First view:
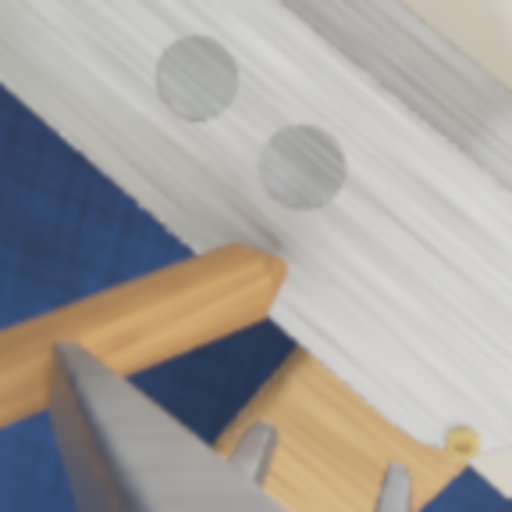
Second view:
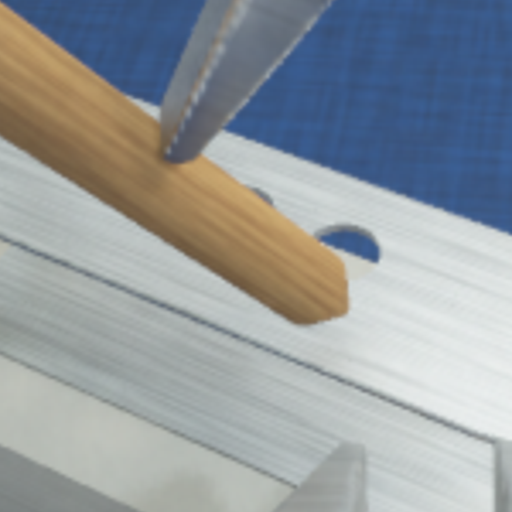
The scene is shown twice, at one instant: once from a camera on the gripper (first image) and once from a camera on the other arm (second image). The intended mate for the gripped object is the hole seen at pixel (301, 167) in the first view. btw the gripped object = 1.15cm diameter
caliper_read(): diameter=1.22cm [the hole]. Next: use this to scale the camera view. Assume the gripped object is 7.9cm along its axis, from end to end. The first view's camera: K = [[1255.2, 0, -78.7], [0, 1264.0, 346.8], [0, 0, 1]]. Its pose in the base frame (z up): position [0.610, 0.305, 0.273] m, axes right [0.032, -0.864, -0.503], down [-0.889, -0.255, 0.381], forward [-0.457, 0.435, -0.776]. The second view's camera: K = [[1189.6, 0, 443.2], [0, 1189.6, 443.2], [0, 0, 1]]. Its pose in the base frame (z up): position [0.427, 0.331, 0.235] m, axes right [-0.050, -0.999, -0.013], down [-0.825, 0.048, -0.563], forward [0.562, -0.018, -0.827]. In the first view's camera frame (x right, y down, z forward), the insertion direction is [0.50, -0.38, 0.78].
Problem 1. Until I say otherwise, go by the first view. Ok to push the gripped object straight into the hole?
Not yet. Swing the gripped object's back end 32° right and 8° up in the image, pivoting on its leading end. Shift the gripped object 13.8 mm up in the image. Then push it straight in.
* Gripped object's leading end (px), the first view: [282, 266]
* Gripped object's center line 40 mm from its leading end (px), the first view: [45, 360]
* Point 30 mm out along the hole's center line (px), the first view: [234, 235]
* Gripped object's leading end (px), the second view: [342, 308]
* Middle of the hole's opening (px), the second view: [341, 252]
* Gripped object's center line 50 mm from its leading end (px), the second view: [77, 124]
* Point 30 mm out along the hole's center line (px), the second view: [322, 94]
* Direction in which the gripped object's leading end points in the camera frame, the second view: [0.52, 0.32, 0.79]
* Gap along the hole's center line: 2.9 mm
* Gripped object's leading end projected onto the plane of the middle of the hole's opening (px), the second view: [344, 321]
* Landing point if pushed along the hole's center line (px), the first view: [287, 260]
